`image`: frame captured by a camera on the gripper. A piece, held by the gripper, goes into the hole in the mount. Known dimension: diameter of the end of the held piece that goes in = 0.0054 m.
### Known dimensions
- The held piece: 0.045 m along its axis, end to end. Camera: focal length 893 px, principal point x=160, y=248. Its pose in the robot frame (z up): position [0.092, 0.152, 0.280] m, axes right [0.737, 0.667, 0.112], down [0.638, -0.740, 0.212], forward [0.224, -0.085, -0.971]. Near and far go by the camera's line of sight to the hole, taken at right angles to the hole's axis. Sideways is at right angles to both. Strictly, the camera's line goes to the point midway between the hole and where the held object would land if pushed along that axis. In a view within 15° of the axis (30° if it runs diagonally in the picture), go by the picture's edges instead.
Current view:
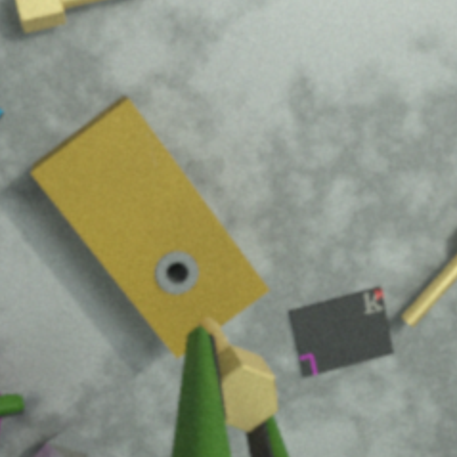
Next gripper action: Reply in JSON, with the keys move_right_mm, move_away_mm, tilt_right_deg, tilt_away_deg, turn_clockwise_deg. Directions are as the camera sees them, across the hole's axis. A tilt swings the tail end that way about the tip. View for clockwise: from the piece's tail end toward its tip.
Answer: {"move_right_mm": 0.0, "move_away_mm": 0.0, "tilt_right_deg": 0, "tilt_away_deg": 0, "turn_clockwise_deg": 0}
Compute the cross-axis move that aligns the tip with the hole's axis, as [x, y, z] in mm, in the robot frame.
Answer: [0.0, 0.0, 0.0]
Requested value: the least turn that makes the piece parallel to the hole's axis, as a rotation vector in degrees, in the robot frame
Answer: [0, 0, 0]
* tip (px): x=207, y=328
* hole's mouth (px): x=177, y=273
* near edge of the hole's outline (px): x=172, y=263
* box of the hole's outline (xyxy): [166, 262, 188, 284]
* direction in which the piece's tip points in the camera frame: [-0.11, -0.21, 0.97]
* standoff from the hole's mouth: 55.2 mm
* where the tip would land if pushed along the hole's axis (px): x=177, y=273
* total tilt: 0.0 degrees
